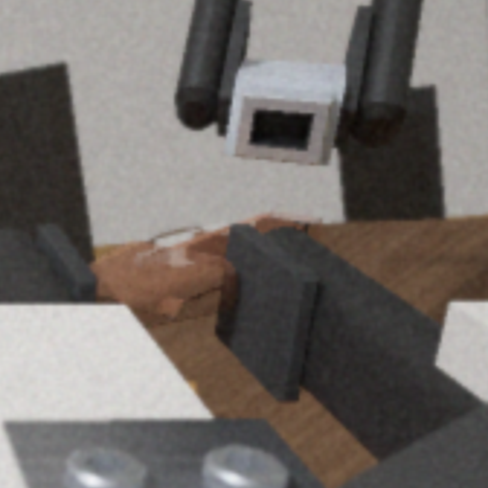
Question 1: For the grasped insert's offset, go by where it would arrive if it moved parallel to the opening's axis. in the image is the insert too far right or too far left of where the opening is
too far right
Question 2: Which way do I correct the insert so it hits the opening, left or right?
left
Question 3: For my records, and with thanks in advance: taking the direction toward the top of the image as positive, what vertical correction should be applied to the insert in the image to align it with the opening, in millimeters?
+6.6 mm
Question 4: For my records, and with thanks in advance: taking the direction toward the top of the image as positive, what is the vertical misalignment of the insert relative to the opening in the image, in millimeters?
-6.6 mm
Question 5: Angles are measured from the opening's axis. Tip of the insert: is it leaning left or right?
Right.
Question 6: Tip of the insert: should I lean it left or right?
Left.
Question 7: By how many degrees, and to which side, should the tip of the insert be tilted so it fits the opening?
30° to the left
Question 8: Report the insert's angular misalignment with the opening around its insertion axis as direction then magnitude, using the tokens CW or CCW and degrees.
CCW 8
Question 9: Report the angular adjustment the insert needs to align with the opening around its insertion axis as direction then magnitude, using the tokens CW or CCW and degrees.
CW 8
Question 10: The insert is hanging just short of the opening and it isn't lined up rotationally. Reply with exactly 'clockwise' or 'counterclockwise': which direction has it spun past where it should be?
counterclockwise
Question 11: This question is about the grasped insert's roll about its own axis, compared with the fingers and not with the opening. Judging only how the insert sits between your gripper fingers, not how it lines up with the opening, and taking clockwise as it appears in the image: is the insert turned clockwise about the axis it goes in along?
No
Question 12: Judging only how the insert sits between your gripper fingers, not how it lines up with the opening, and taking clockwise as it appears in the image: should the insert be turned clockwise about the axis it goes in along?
Yes
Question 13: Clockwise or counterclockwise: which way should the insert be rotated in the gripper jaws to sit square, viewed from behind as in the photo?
Clockwise
